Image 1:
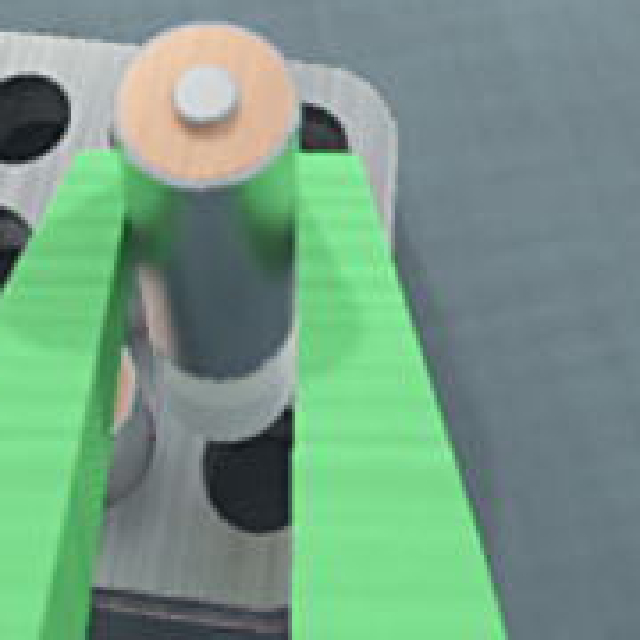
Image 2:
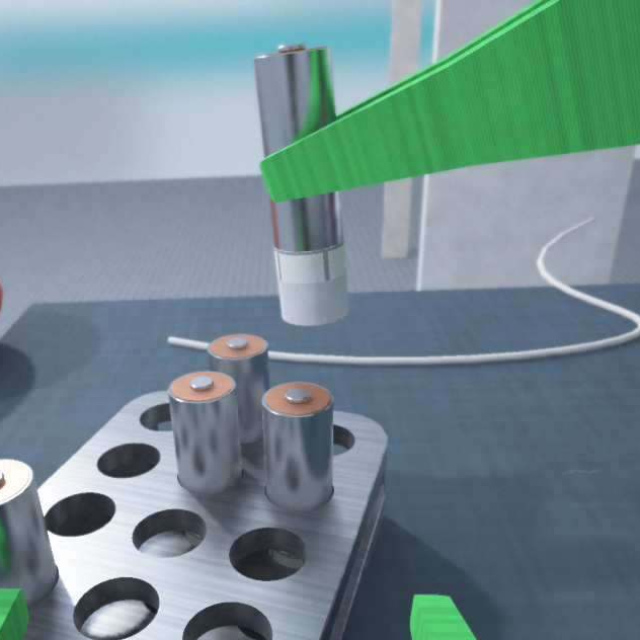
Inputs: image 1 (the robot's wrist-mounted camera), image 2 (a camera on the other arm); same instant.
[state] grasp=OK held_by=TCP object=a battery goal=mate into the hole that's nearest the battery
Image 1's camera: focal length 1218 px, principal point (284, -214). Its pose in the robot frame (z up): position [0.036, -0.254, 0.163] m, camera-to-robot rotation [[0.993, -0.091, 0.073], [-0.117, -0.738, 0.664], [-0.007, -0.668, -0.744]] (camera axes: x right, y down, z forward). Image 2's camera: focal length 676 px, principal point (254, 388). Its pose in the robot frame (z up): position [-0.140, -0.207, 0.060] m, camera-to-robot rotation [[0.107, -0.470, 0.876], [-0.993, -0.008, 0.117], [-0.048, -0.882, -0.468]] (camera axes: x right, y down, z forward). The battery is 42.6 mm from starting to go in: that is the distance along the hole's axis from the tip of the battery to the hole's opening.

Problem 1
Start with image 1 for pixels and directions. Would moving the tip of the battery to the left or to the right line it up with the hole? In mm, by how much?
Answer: Right, 3.6 mm
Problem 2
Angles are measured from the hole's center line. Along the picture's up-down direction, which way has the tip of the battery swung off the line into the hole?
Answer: Downward
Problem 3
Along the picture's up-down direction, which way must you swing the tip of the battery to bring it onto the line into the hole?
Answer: Upward
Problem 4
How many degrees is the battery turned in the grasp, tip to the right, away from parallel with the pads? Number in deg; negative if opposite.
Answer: 0
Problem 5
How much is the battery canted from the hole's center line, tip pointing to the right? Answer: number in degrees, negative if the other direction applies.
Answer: 0
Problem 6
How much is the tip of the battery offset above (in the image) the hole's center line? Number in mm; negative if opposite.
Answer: 1.8
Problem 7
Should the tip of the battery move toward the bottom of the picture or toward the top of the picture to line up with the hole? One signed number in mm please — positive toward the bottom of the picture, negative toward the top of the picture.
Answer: 1.8
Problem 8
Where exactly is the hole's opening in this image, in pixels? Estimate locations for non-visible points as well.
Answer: (261, 464)
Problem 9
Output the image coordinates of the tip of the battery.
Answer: (227, 367)
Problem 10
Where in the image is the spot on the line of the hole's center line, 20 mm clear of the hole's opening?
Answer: (258, 429)
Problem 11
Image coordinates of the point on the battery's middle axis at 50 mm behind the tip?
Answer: (211, 177)
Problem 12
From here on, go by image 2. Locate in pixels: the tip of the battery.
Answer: (315, 314)
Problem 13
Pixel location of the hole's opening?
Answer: (323, 439)
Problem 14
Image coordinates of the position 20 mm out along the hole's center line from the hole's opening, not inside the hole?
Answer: (323, 381)
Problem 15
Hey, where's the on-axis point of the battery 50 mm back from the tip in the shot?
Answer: (298, 120)
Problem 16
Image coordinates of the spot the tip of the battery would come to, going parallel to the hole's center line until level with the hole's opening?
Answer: (316, 445)
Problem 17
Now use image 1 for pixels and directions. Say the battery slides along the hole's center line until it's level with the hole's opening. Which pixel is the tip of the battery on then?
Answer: (238, 452)
